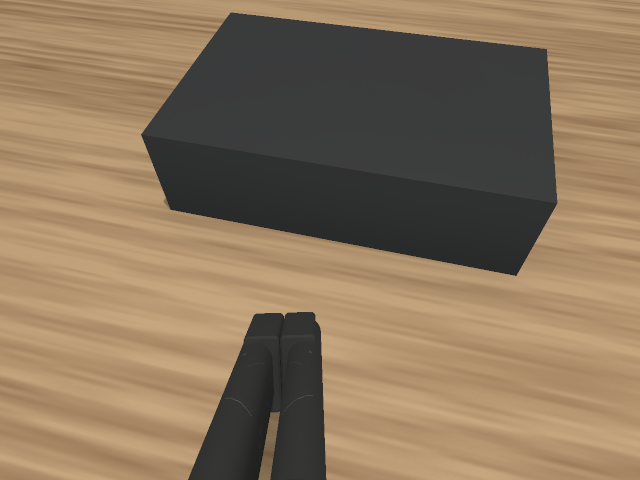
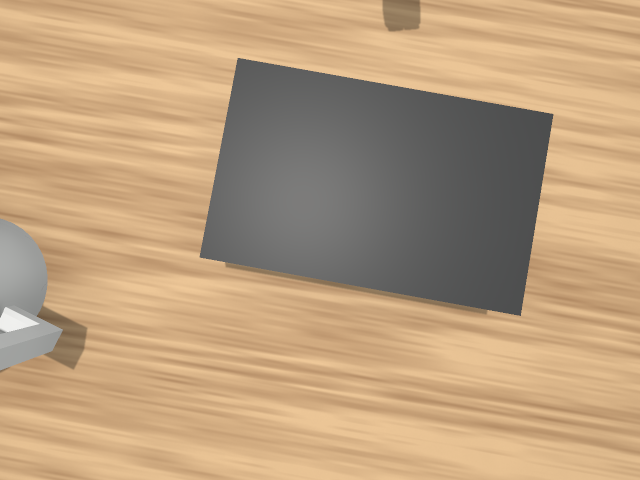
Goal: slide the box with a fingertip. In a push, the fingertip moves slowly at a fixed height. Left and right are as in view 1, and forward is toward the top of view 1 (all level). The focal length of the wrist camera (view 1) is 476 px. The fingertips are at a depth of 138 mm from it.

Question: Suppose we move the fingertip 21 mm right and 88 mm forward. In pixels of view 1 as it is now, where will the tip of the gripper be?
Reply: [346, 142]

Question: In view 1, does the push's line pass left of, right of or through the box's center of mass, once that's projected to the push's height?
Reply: Through it

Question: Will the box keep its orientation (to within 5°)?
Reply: Yes

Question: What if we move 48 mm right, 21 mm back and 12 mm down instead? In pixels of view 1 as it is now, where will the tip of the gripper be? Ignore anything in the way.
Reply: [454, 432]

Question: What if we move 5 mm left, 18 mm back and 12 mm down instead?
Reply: [268, 421]

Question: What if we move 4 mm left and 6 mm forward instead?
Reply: [271, 326]

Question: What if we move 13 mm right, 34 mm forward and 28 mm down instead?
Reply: [328, 294]

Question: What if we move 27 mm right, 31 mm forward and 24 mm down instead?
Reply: [366, 295]

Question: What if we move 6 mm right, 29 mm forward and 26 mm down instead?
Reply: [309, 304]

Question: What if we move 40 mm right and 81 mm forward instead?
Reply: [396, 154]
